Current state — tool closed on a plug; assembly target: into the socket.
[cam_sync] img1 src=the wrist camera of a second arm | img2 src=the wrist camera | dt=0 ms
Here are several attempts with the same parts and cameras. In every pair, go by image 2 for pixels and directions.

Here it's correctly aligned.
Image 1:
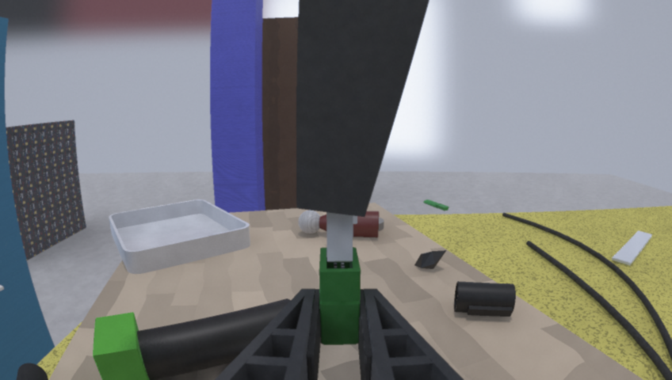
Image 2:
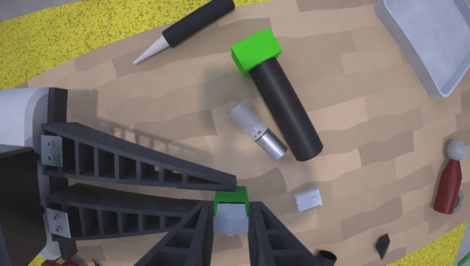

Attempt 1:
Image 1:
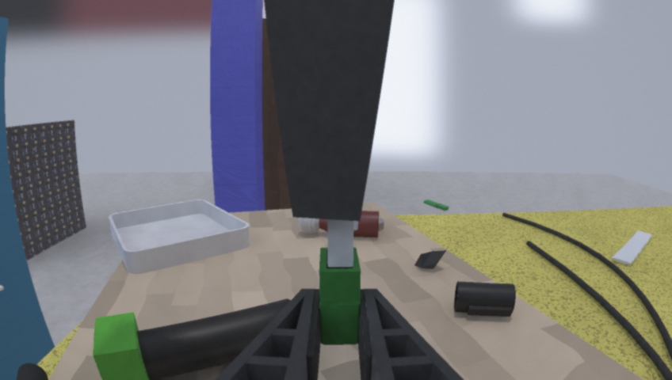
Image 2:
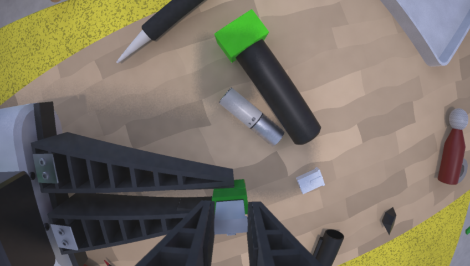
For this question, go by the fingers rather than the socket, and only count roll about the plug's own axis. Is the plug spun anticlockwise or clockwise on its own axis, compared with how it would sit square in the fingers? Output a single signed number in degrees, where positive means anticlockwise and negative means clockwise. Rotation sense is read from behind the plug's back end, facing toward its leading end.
6
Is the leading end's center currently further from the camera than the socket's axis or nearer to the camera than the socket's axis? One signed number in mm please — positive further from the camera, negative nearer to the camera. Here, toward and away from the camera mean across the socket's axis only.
0.2
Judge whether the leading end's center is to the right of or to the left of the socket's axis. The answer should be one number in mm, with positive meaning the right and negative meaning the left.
0.0
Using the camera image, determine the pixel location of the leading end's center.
[230, 206]
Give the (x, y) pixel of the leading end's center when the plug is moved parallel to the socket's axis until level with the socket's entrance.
[230, 206]

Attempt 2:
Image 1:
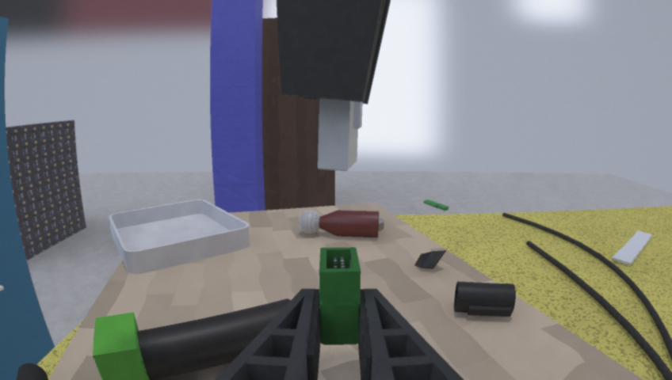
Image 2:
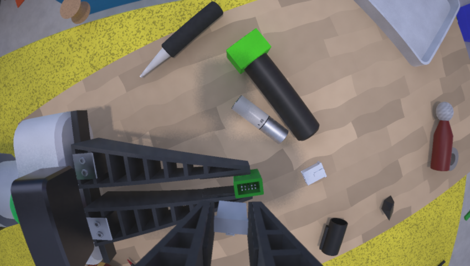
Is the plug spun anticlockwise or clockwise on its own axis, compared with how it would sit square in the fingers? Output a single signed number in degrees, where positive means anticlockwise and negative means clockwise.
-4
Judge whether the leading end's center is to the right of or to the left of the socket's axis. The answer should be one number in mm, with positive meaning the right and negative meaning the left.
-9.9
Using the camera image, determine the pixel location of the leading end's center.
[232, 207]
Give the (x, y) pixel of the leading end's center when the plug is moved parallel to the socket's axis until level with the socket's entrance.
[232, 189]
